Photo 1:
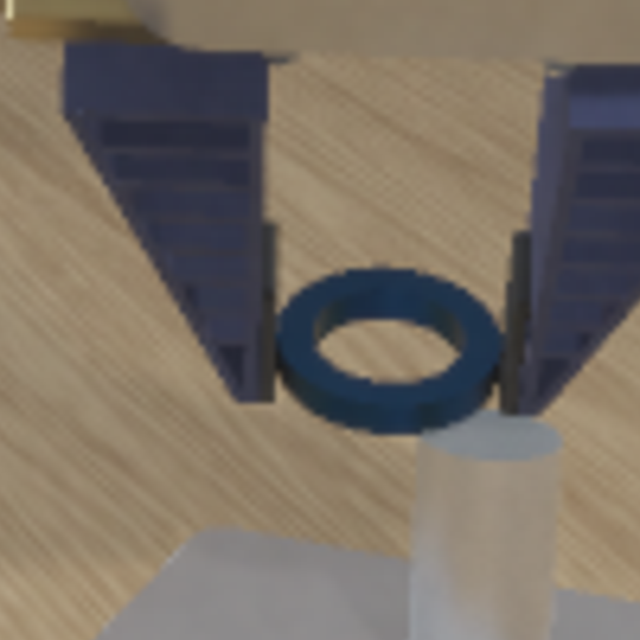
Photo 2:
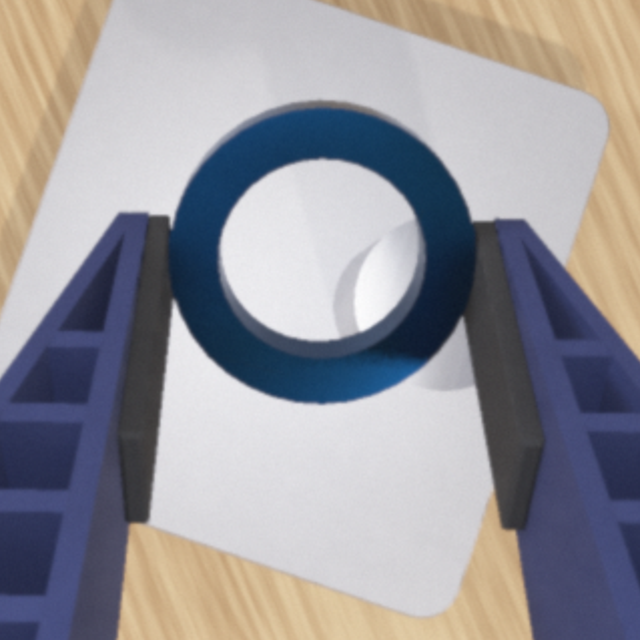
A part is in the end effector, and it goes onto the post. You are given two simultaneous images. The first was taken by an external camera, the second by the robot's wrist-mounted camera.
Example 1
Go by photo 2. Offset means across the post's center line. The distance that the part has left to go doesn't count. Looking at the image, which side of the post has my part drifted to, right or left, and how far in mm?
Left, 15 mm
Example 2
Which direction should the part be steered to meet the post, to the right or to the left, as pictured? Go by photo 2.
It should be steered to the right.
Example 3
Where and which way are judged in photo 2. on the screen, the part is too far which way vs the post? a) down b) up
b
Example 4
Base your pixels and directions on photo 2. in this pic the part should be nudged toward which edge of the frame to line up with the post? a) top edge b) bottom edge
b
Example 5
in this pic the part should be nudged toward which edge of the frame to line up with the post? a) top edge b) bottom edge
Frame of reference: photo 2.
b
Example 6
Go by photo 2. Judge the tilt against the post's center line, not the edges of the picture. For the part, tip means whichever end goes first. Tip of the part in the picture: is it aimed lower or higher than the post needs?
higher
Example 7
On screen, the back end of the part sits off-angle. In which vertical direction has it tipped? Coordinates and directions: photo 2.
Down
